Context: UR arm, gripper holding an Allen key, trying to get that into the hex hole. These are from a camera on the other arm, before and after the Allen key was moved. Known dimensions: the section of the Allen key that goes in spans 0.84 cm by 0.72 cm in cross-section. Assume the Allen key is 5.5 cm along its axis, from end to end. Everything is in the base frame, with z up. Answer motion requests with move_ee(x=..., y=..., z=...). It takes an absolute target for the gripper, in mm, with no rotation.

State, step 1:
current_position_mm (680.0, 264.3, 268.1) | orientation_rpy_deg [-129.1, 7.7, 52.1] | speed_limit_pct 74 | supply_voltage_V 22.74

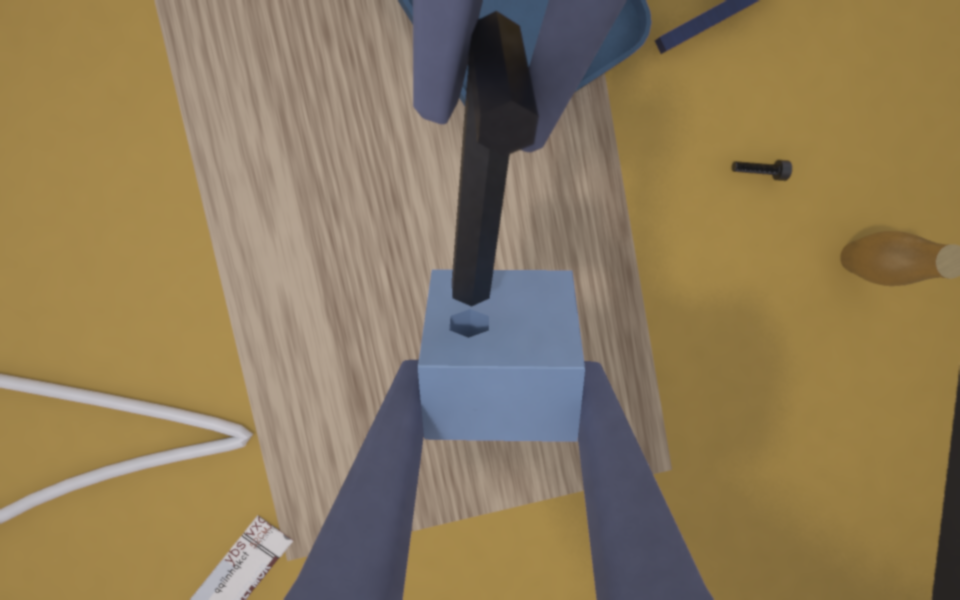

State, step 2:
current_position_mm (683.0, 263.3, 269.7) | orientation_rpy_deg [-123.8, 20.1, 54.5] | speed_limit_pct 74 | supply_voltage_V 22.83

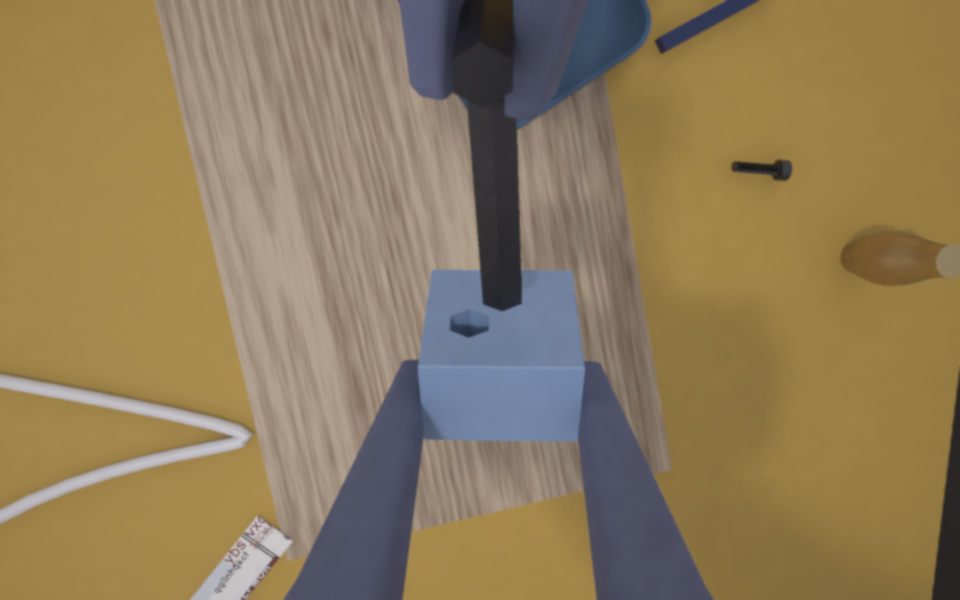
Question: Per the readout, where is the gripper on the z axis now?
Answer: 269.7 mm

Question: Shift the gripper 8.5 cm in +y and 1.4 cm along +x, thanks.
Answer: move_ee(x=697.0, y=348.3, z=269.7)

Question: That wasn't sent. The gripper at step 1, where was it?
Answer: (680.0, 264.3, 268.1)
